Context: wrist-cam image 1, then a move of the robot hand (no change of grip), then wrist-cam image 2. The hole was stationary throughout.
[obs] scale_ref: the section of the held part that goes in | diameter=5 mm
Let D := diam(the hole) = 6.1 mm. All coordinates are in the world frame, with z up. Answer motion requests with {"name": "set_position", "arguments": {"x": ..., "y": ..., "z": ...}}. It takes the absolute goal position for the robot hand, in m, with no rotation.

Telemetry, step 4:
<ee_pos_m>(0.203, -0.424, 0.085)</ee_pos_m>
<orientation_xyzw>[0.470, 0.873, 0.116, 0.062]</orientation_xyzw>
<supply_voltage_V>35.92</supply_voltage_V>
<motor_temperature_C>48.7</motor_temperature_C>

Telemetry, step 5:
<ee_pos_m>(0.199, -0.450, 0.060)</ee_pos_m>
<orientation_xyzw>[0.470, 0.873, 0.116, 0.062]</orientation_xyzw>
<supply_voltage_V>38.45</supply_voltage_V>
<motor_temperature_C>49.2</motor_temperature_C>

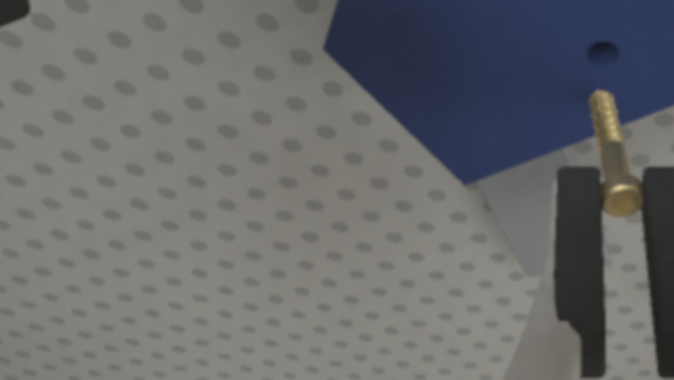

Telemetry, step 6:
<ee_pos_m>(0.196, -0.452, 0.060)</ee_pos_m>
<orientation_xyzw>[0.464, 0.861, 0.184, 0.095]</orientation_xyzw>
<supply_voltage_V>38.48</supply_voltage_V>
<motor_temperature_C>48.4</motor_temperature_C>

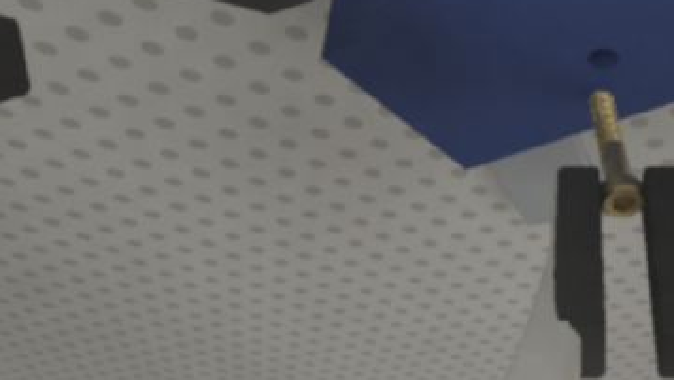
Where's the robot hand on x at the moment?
0.196 m

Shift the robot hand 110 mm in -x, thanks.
{"name": "set_position", "arguments": {"x": 0.086, "y": -0.452, "z": 0.060}}
